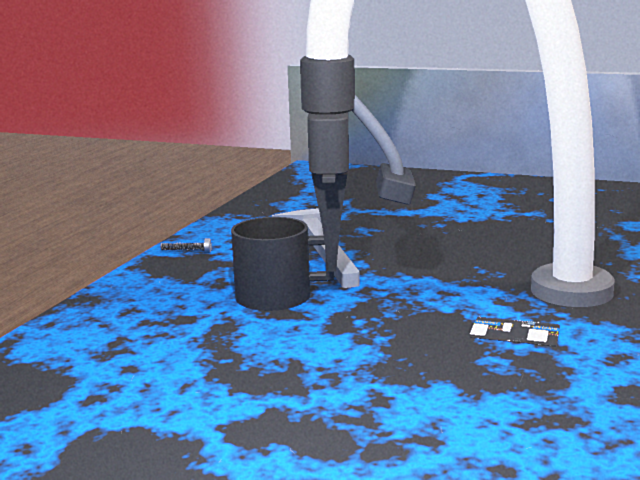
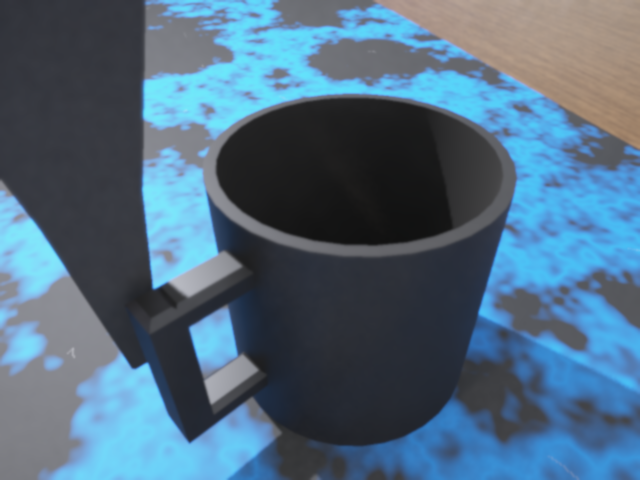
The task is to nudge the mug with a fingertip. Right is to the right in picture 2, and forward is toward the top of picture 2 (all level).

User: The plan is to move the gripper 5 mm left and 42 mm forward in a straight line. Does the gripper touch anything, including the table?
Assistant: No
